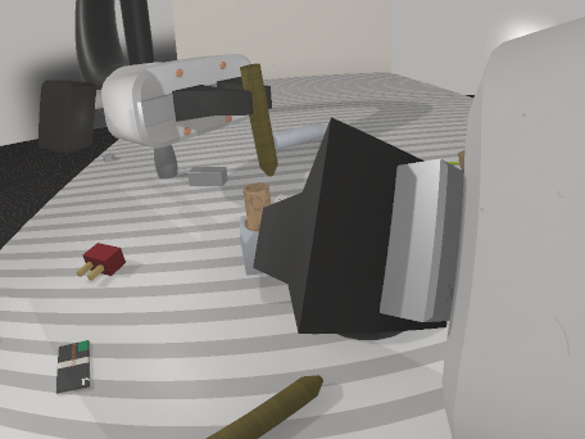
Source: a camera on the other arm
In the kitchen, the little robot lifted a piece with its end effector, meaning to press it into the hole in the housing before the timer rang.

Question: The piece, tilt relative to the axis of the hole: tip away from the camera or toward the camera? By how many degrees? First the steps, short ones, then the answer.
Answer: If it were straight, the piece would be seen about 69° from end-on
It's seen about 64° from end-on
Its top leans 69 - 64 = 5° toward the camera, so its tip points away from the camera
So: Away, 5°

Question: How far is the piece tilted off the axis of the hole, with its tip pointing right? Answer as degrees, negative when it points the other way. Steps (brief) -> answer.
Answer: Tip at [270, 175]
50 mm back along its center line: [254, 92]
If it were straight, that would be at [263, 89]
The difference has a component of 8.6 px left
At about 1.85 px/mm, that's 8.6 / 1.85 = 4.6 mm
Its top leans asin(4.6 / 50) = 5° that way, so its tip points right
So: 5

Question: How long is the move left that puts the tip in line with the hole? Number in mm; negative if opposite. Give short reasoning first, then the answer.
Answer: Tip at [270, 175], hole at [255, 187]
Gap along the axis ≈ 7.5 mm
Pushed straight in, it lands at [272, 186]
Its miss has a component of 16.2 px right
Scale that way ≈ 1.68 px/mm
Offset = 16.2 / 1.68 = 9.6 mm
So: 9.6

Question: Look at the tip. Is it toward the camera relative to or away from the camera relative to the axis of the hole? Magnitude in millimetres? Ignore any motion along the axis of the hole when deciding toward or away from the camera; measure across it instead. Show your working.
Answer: Tip at [270, 175], hole at [255, 187]
Gap along the axis ≈ 7.5 mm
Pushed straight in, it lands at [272, 186]
Its miss has a component of 1.3 px toward the camera
Scale that way ≈ 0.66 px/mm
Offset = 1.3 / 0.66 = 2.0 mm
So: Toward, 2.0 mm
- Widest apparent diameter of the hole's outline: 19 px
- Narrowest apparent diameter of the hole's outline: 8 px
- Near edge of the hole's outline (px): [256, 191]
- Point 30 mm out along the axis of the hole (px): [250, 138]
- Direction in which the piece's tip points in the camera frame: [0.13, 0.88, 0.45]
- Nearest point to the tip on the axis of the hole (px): [254, 175]
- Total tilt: 7°
